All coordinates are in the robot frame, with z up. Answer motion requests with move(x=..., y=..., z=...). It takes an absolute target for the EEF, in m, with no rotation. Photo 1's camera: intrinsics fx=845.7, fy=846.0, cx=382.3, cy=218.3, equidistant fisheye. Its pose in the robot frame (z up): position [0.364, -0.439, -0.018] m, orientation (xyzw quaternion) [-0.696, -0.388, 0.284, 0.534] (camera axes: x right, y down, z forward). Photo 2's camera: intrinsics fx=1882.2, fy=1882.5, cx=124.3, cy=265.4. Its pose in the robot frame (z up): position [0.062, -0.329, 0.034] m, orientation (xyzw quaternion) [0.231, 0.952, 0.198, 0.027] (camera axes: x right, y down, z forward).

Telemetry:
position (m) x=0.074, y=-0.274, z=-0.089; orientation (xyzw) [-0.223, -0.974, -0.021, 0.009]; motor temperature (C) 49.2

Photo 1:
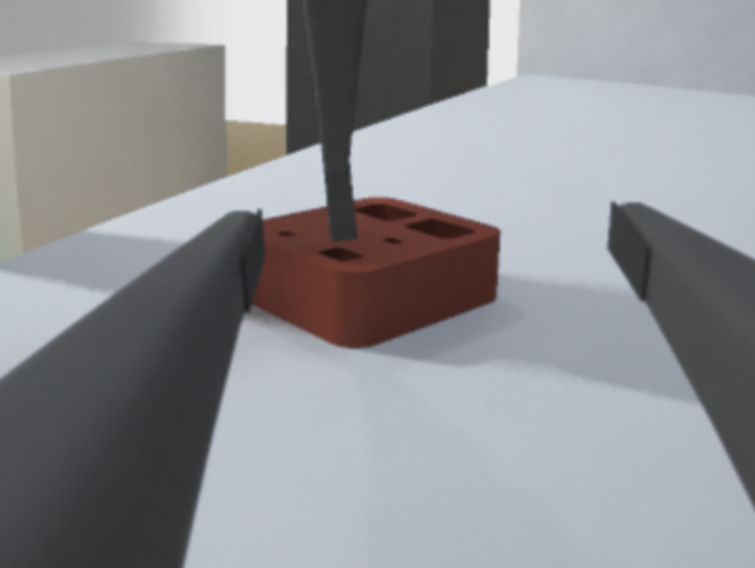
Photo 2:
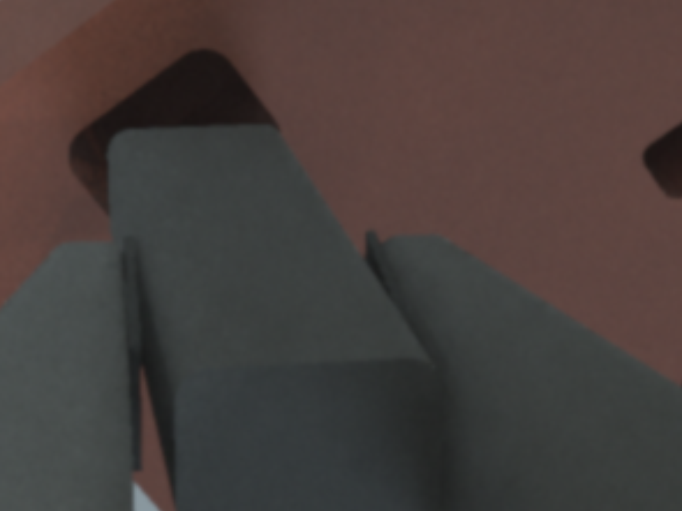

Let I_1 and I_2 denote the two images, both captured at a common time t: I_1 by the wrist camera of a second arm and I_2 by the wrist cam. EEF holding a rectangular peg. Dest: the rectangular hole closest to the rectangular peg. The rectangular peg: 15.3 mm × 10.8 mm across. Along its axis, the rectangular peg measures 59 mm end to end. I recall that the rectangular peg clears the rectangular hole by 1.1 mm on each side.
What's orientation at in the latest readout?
[-0.223, -0.974, -0.021, 0.009]

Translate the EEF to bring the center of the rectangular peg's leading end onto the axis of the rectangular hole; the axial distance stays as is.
move(x=0.075, y=-0.276, z=-0.089)
